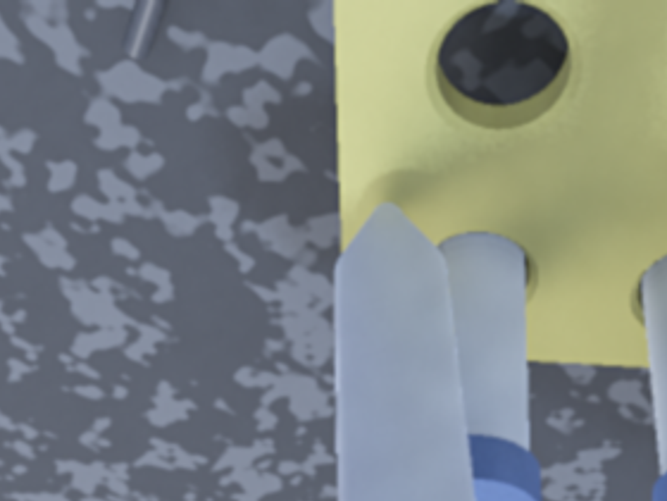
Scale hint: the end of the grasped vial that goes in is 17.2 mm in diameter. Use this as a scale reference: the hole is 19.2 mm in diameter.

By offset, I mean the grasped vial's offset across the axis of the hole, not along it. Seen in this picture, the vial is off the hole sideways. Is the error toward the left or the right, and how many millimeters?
Toward the left, 17 mm
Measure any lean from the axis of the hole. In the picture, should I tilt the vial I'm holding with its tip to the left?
No
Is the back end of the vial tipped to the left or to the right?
right
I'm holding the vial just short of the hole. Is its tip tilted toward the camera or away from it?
Away from the camera.
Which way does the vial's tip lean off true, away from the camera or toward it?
Away
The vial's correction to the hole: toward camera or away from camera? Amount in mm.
Toward camera, 23 mm.
